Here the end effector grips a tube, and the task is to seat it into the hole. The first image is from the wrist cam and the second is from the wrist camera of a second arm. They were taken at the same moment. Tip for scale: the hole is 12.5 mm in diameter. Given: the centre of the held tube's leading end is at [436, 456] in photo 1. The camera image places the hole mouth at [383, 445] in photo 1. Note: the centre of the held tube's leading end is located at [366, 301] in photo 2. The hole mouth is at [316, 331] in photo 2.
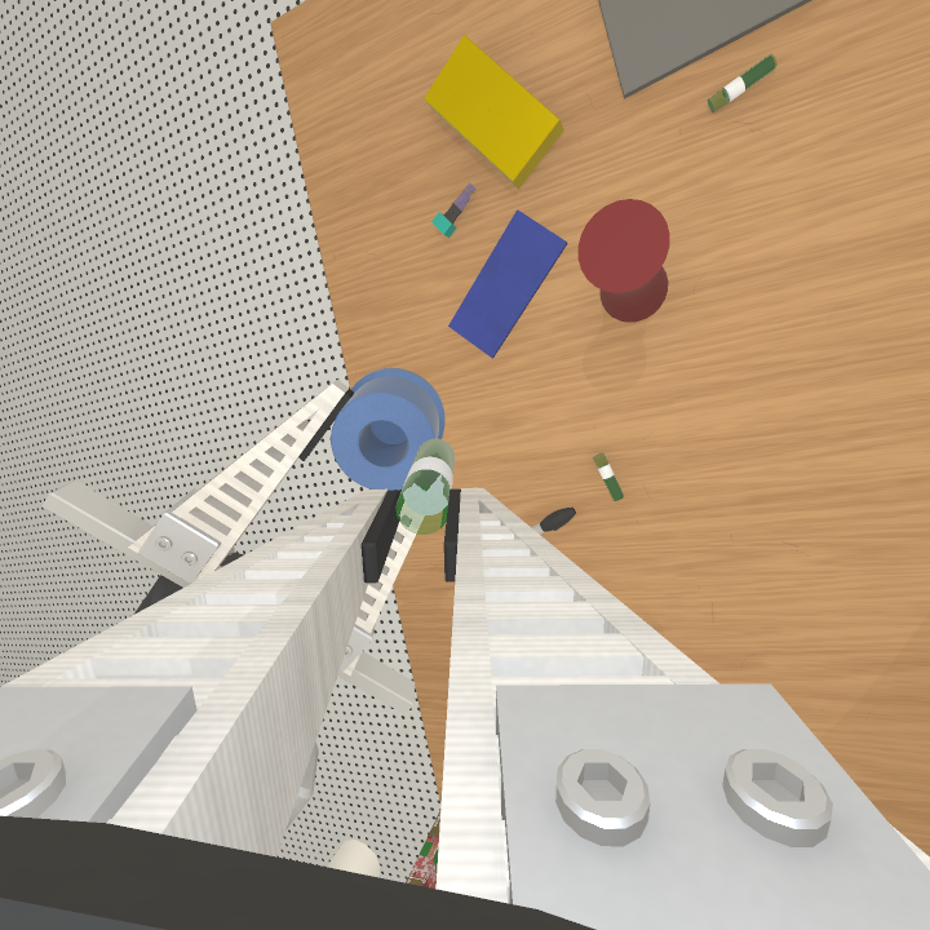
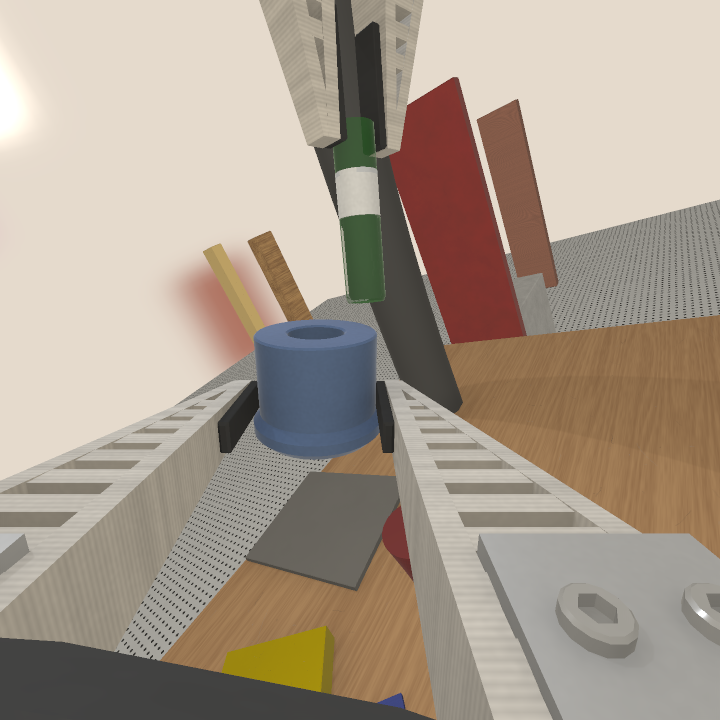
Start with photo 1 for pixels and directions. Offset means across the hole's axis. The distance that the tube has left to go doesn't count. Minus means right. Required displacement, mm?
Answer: 13.3 mm
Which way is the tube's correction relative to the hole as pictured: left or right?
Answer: Left
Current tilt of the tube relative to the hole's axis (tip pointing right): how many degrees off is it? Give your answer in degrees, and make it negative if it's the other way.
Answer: 2
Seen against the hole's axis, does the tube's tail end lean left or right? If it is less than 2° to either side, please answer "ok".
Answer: left
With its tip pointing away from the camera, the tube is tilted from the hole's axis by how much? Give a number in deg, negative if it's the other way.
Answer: 7
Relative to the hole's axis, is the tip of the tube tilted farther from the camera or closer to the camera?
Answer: farther
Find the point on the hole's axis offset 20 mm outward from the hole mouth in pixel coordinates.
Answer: [368, 478]
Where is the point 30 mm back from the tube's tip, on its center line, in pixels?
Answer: [426, 496]
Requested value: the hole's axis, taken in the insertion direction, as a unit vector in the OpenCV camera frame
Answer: [0.02, -0.40, 0.92]
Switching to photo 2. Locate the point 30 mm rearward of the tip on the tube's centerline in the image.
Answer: [355, 162]
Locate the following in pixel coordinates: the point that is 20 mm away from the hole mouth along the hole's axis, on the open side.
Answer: [313, 235]
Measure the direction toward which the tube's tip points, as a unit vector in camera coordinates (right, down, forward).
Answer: [0.09, 0.97, 0.22]
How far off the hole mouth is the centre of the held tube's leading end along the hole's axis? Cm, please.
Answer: 0.52 cm
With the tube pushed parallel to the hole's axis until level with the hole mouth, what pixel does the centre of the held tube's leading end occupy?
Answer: [366, 323]
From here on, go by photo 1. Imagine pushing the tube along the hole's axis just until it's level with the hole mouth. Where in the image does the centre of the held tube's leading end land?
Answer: [437, 448]
